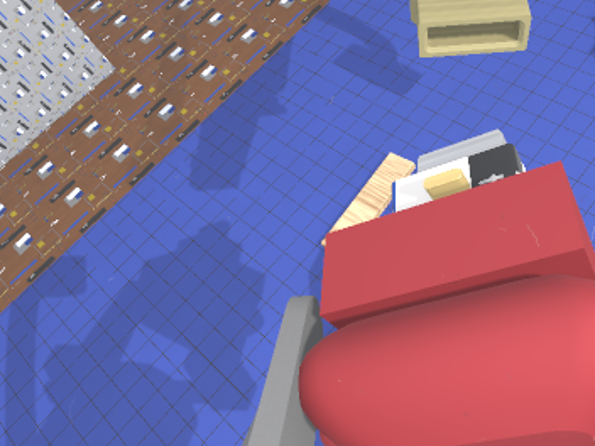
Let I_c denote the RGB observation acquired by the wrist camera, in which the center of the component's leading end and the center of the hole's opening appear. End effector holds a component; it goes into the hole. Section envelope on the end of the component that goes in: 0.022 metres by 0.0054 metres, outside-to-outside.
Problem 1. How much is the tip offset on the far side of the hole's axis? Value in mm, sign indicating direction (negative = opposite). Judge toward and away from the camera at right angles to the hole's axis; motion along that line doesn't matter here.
+14.7

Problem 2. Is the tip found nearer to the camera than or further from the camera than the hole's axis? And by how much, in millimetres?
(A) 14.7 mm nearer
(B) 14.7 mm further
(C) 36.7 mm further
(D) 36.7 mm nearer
B

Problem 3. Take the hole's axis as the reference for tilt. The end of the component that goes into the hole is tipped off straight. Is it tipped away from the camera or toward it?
away

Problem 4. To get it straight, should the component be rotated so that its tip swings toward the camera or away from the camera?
Toward the camera

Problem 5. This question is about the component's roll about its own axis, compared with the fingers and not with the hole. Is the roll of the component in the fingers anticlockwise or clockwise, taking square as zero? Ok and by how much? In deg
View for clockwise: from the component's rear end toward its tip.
Anticlockwise, 22°

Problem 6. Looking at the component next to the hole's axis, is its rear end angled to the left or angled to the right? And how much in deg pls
0°

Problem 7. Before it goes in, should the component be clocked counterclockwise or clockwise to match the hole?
clockwise
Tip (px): (461, 149)
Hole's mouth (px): (473, 37)
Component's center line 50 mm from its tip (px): (482, 335)

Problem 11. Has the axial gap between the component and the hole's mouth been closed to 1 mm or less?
No
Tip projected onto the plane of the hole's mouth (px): (453, 85)
